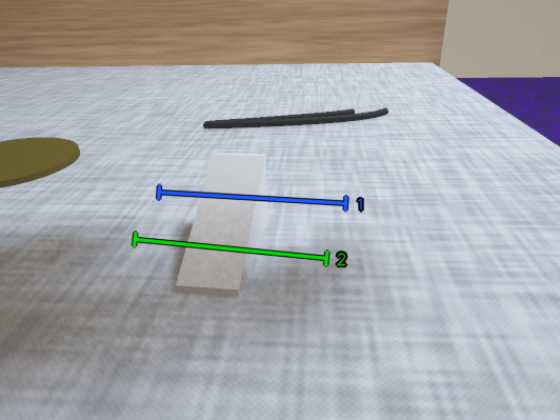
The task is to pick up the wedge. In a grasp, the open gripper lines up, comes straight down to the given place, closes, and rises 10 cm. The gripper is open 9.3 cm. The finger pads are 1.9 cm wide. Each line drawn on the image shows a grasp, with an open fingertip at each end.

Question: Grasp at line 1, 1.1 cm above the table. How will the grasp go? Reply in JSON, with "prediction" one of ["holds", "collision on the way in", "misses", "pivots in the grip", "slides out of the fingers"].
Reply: {"prediction": "holds"}
